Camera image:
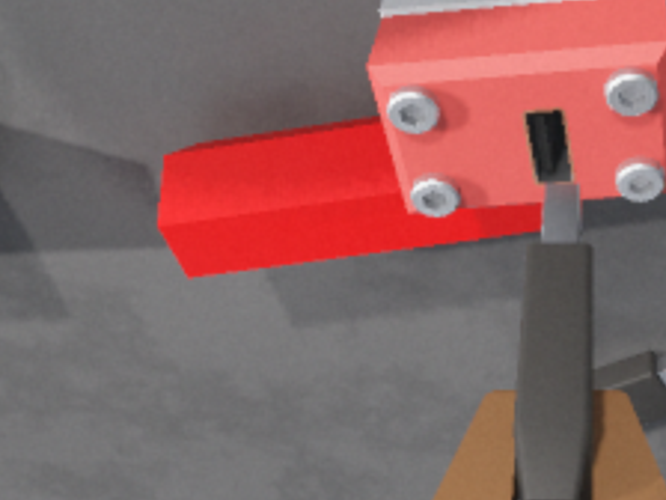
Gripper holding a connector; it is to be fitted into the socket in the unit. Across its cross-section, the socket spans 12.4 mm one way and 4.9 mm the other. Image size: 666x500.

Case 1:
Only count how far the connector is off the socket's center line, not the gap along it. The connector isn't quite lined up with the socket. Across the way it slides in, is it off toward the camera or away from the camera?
away
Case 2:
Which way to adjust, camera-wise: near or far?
Near.
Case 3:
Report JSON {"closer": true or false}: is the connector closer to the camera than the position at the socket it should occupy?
{"closer": false}
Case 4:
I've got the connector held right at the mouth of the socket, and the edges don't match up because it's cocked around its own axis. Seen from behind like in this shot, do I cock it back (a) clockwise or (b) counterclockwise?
b
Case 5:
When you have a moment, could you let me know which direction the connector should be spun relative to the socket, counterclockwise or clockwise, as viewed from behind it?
Counterclockwise
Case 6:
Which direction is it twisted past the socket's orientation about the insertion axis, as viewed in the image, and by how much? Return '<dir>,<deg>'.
clockwise,6
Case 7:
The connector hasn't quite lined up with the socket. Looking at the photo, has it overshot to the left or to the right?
It has overshot to the right.
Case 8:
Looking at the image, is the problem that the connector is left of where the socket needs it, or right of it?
It's right of it.
